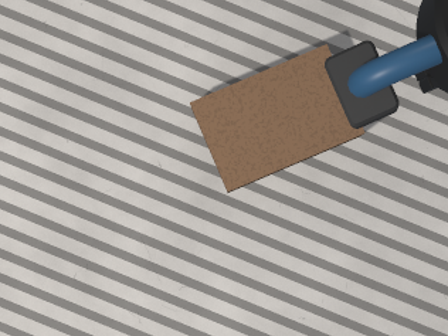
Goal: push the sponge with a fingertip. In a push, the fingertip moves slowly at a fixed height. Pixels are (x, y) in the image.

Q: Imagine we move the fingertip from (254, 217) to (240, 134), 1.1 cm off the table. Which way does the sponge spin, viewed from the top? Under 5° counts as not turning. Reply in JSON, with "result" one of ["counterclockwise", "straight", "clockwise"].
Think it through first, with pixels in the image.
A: In the image, it goes mostly up.
The center of mass is at (276, 120).
The push's line passes left of the center of mass.
Pushing up, left of the center of mass, turns it clockwise.
Answer: {"result": "clockwise"}
